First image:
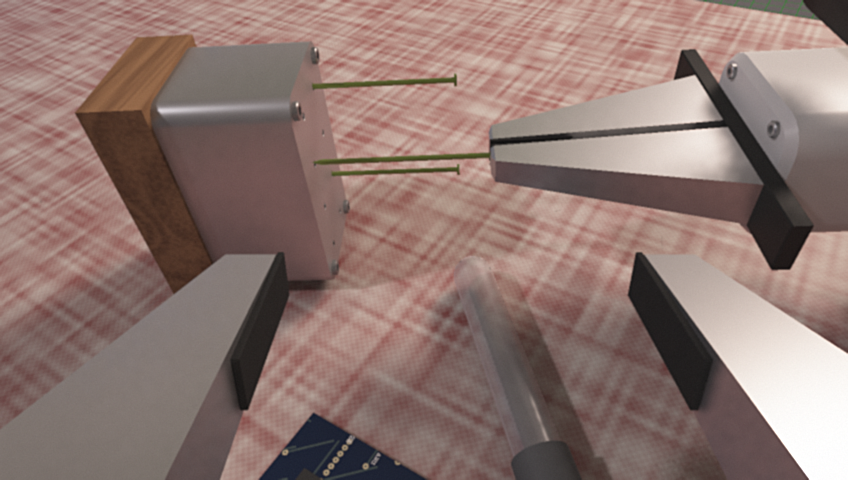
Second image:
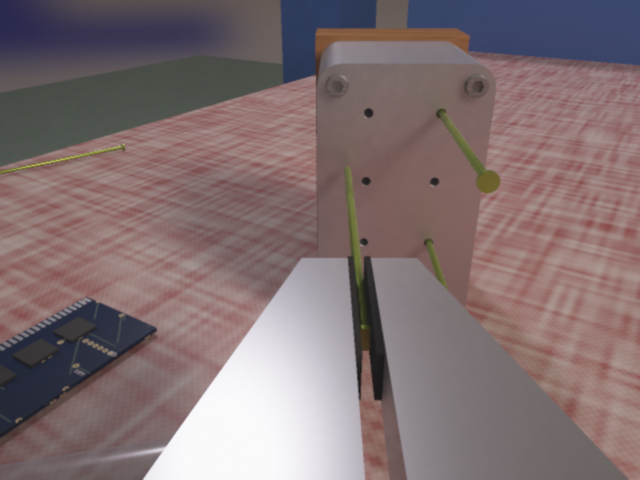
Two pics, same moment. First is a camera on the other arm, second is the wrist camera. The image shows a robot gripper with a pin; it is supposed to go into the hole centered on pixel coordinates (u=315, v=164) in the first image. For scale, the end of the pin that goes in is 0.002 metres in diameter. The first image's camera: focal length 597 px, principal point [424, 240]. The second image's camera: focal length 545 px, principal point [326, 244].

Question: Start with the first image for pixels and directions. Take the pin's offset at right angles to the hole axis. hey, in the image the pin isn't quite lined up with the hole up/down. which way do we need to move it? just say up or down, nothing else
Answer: down

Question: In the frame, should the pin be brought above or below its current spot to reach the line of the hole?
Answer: Below

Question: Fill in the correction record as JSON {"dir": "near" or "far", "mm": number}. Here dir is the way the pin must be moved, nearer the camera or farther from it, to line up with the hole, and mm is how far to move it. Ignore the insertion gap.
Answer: {"dir": "far", "mm": 7}

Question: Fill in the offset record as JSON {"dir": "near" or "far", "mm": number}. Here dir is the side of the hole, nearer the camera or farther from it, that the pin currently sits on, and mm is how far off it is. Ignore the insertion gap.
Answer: {"dir": "near", "mm": 7}
